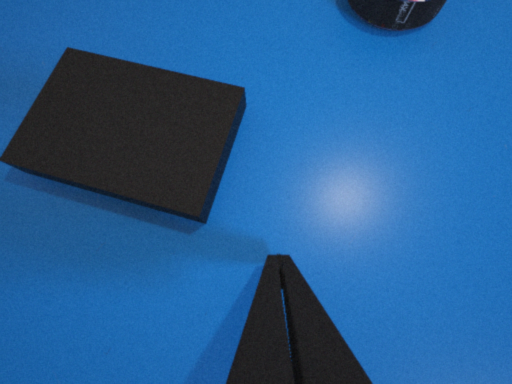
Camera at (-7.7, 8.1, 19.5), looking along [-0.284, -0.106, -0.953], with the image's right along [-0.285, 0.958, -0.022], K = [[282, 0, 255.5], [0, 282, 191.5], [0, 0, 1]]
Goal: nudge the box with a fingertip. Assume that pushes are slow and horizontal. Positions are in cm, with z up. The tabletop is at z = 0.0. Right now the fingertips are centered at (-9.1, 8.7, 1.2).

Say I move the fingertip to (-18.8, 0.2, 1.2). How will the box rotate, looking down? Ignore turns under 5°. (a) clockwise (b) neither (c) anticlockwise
c

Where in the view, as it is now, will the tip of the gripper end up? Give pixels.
(203, 103)

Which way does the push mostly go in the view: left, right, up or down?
up

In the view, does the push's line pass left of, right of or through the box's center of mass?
Right of it
